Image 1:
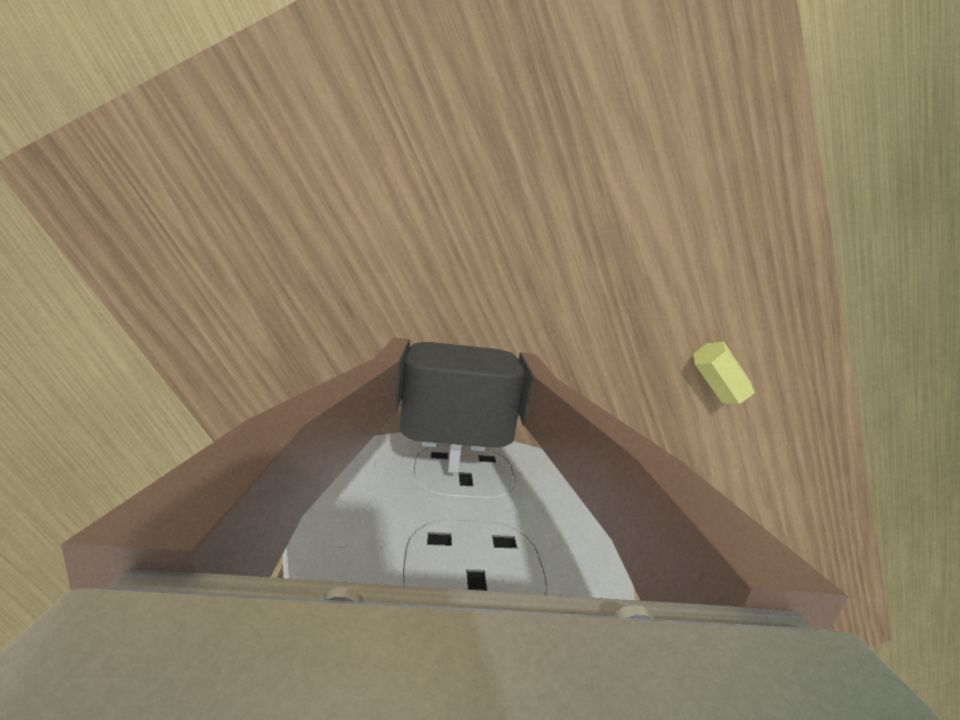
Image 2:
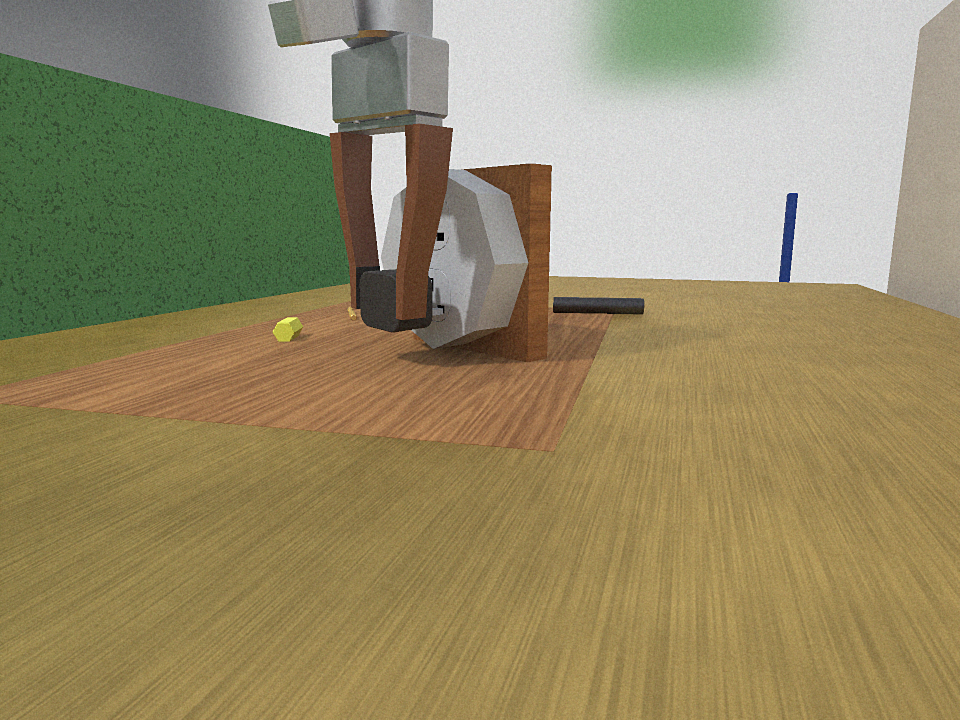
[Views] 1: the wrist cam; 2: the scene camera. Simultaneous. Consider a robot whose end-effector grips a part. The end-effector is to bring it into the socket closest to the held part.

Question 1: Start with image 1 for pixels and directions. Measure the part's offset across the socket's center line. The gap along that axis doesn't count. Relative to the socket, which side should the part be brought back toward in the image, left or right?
Right
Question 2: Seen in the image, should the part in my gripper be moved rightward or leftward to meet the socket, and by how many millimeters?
Rightward, 6 mm
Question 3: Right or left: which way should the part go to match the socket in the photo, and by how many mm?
Right, 6 mm
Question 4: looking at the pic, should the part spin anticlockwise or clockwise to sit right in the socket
anticlockwise
